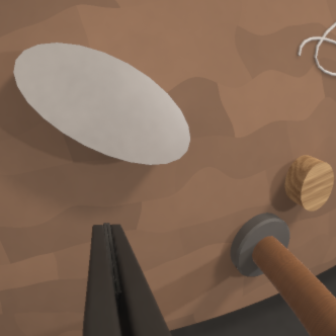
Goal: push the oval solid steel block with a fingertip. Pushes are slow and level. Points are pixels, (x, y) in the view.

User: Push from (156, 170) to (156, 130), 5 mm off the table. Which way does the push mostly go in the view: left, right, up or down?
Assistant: up

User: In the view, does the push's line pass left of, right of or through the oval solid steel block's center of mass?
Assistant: Right of it

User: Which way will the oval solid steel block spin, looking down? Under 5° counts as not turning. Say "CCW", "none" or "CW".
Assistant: CCW
